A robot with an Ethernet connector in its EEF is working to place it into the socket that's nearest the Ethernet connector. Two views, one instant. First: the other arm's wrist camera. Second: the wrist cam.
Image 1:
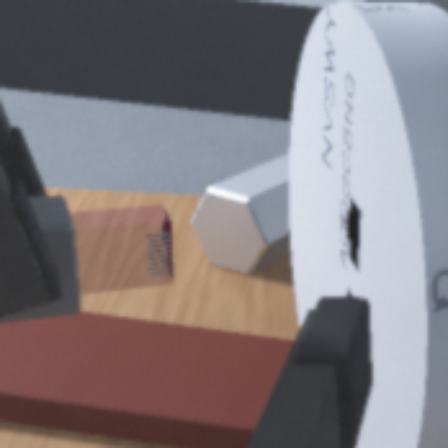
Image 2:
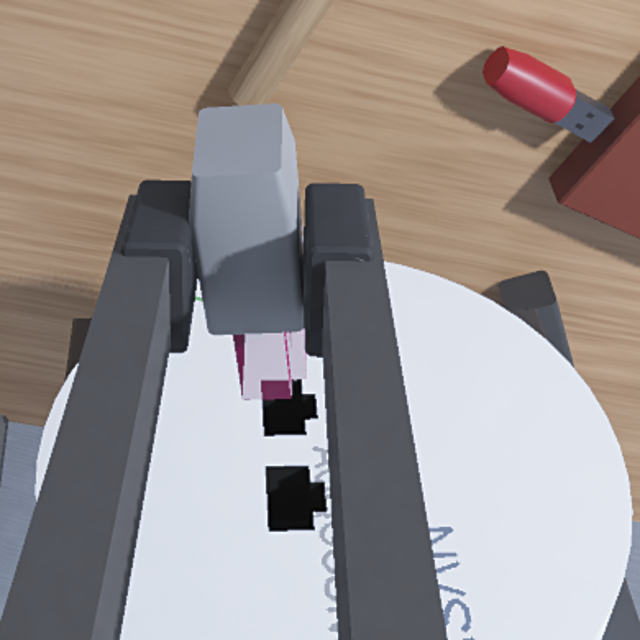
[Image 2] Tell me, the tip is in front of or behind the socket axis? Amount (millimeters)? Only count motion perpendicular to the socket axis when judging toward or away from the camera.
in front, 2.4 mm
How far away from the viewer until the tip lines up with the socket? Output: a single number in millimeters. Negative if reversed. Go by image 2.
2.4
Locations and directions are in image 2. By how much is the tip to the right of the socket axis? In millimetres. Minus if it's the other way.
-3.7
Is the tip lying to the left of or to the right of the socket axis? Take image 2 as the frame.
left
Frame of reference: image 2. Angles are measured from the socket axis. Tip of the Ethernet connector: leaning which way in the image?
Right
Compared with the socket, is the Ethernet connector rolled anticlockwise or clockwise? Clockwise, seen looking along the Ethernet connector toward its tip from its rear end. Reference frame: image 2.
clockwise
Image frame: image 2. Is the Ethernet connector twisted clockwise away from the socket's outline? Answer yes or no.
Yes
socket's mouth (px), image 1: [354, 234]
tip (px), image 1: [168, 244]
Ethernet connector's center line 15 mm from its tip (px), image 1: [73, 253]
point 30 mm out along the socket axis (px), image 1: [185, 245]
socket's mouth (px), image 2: [289, 497]
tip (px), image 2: [267, 367]
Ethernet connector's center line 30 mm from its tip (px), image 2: [246, 203]
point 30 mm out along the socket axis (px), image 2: [293, 370]
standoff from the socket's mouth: 33.1 mm
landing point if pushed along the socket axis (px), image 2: [265, 509]
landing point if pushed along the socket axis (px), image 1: [360, 231]
